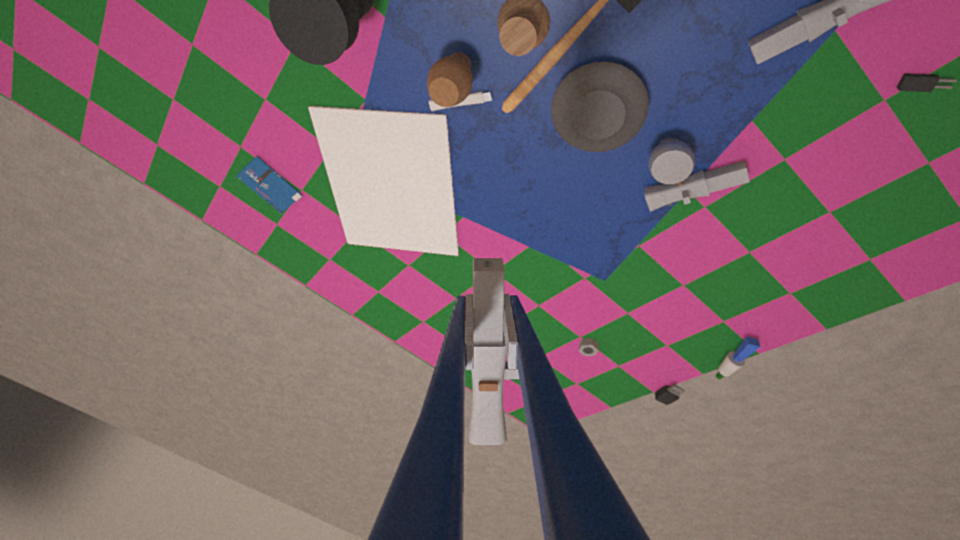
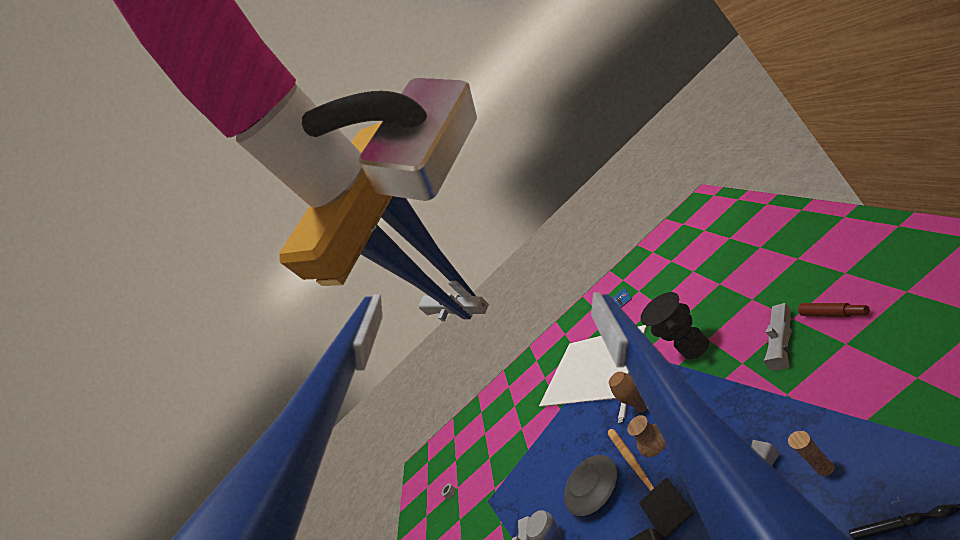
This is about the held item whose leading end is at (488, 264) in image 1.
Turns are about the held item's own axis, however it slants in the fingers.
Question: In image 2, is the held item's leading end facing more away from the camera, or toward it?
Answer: toward

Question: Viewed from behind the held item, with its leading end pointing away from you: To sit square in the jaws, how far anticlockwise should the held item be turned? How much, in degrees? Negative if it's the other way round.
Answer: -0.6

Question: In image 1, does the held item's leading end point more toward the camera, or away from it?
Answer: toward
